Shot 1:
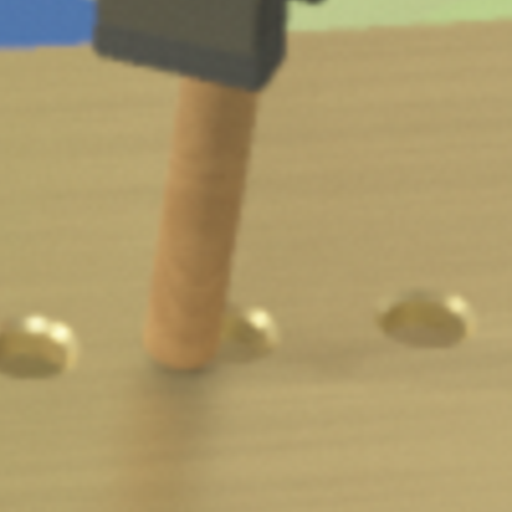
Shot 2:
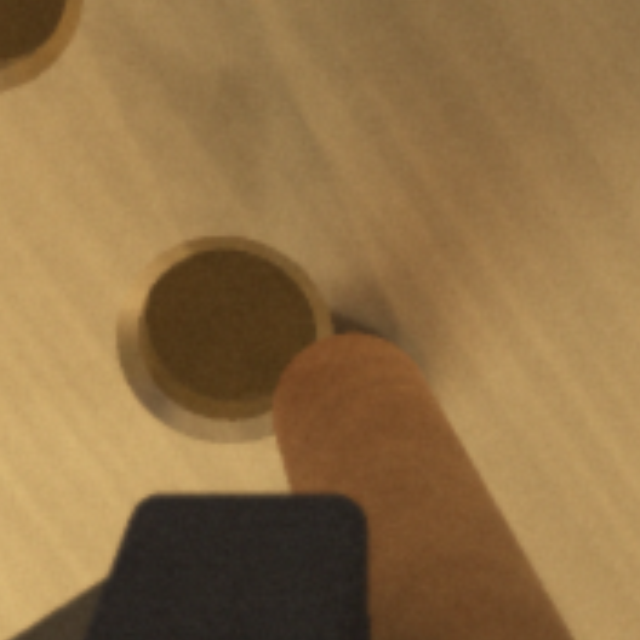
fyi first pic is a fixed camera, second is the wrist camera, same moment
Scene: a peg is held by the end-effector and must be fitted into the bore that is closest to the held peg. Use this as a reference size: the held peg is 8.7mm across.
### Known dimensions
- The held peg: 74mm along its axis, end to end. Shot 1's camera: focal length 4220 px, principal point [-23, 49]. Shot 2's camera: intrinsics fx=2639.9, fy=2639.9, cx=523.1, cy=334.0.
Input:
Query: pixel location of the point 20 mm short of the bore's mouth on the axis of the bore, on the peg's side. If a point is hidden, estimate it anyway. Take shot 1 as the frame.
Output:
[240, 188]
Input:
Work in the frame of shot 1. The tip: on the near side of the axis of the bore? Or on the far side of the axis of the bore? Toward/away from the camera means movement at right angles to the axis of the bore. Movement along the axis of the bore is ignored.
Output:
Near side
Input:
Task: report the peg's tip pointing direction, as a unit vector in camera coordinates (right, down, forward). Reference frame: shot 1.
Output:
[-0.07, 0.74, 0.67]
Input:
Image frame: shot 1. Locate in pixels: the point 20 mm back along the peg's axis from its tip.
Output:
[200, 215]
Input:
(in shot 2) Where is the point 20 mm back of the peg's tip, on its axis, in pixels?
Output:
[389, 502]
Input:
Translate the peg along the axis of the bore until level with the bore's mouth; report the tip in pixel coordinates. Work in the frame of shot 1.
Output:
[179, 358]
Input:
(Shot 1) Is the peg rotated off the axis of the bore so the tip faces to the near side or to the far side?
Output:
Far side
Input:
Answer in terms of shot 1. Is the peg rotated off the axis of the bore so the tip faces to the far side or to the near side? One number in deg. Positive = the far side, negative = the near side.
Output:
9.9
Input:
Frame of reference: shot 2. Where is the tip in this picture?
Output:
[351, 411]
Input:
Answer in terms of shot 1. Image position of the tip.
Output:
[181, 340]
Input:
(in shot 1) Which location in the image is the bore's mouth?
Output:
[227, 333]
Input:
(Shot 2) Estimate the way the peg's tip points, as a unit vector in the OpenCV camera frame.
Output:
[-0.15, -0.18, 0.97]
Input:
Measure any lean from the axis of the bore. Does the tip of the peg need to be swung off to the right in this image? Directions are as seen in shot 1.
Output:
Yes.
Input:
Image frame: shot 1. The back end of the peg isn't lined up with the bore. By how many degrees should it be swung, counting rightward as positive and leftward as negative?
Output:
-2.7°
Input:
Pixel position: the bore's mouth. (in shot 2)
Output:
[225, 341]
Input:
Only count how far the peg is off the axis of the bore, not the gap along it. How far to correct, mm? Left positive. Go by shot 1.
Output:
-5.1 mm
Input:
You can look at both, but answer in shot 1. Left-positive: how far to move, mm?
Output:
-5.1 mm
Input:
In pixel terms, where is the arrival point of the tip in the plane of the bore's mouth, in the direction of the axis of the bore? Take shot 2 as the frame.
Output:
[354, 397]
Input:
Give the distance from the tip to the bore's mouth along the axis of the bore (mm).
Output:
2.6
